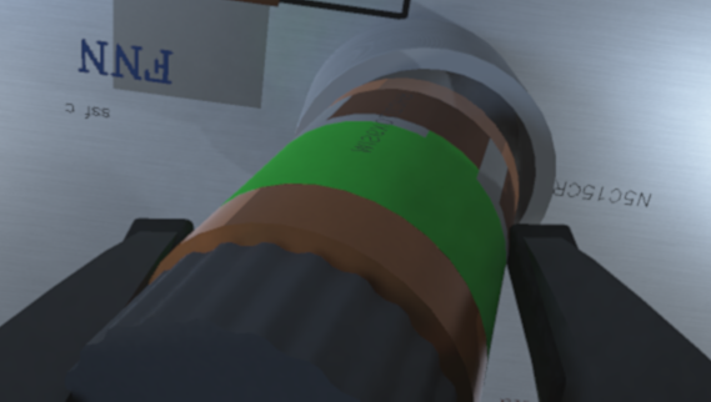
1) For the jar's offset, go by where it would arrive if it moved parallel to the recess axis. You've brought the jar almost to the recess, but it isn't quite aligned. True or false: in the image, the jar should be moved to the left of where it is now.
False

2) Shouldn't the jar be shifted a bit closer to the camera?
No

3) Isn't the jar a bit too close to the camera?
Yes

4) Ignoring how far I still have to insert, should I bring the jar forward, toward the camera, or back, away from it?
I should bring it back.

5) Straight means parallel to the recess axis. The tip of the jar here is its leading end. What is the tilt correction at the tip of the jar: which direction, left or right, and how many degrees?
Left, 17°
